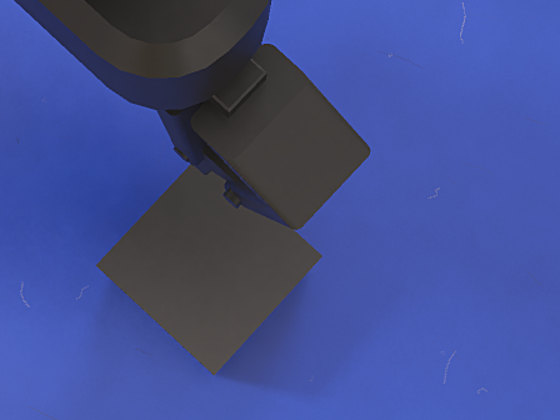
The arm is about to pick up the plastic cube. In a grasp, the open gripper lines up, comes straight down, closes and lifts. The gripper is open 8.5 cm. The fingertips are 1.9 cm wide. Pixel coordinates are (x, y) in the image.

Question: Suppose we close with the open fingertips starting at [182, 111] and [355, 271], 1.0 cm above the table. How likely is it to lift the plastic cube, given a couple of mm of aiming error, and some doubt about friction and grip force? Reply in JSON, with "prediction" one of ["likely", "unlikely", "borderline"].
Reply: {"prediction": "borderline"}
